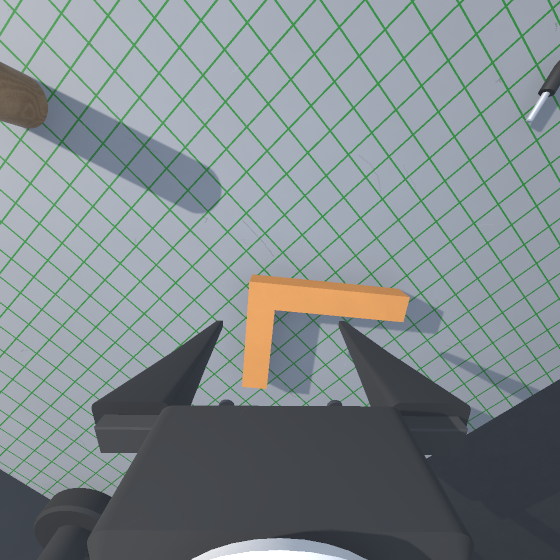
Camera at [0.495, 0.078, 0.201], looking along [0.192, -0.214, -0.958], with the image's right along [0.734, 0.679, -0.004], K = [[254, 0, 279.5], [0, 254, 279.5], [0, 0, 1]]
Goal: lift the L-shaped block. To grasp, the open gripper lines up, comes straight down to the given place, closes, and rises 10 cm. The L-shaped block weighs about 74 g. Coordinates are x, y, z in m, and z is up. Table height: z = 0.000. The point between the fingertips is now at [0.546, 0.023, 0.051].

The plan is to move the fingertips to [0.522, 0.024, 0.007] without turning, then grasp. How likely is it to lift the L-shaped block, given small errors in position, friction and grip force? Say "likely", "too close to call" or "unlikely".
unlikely
